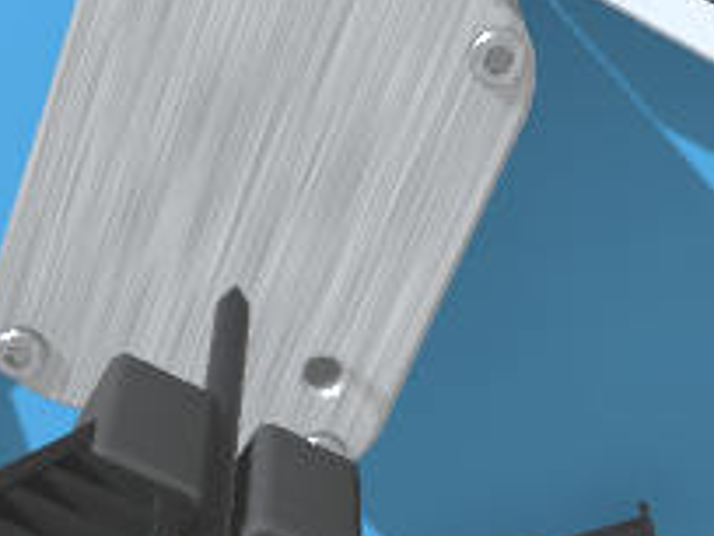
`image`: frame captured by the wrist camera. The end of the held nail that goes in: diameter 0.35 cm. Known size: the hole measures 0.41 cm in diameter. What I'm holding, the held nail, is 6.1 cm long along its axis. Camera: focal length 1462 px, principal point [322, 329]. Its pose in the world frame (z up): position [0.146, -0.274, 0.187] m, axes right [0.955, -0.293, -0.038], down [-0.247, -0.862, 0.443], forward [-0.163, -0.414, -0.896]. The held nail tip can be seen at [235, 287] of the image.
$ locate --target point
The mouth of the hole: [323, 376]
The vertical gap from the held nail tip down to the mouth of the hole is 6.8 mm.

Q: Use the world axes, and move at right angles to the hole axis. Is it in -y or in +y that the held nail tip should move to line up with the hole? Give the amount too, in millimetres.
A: -y, 15.8 mm
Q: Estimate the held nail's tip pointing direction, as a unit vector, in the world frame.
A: [-0.03, 0.03, -1.00]
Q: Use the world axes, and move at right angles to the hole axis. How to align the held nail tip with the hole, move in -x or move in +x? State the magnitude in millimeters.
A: +x, 4.3 mm
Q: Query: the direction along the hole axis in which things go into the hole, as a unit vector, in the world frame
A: [0.00, 0.00, -1.00]
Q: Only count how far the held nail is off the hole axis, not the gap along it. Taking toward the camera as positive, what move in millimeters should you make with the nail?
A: -12.5 mm
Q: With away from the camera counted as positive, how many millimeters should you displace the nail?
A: 12.5 mm
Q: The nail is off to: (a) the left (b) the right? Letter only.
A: a
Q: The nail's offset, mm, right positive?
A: -10.6 mm
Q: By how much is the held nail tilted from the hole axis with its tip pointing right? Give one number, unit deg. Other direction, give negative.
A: -2
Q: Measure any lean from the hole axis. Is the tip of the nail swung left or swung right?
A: It's swung left.
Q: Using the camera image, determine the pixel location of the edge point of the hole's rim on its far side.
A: [320, 392]
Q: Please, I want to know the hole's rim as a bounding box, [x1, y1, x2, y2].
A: [304, 359, 341, 392]
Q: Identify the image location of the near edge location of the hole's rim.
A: [325, 360]
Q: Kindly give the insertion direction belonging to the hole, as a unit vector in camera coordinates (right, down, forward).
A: [0.04, -0.44, 0.90]
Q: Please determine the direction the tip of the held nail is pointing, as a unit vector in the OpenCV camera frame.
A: [0.00, -0.46, 0.89]
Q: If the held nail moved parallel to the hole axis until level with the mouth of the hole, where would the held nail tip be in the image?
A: [241, 260]
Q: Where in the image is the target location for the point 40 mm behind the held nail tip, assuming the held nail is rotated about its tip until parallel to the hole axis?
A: [189, 499]
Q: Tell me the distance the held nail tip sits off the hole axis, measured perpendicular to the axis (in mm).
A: 16.4 mm
